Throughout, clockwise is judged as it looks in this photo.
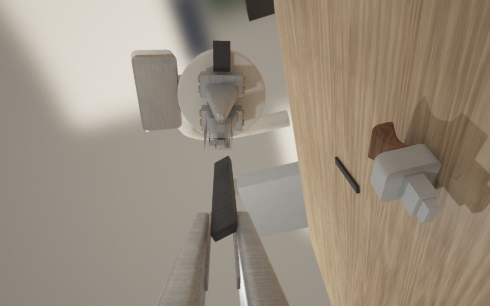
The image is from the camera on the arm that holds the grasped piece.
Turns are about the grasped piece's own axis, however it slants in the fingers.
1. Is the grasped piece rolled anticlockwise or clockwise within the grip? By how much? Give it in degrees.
Anticlockwise, 29°

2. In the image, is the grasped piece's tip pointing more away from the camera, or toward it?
Away
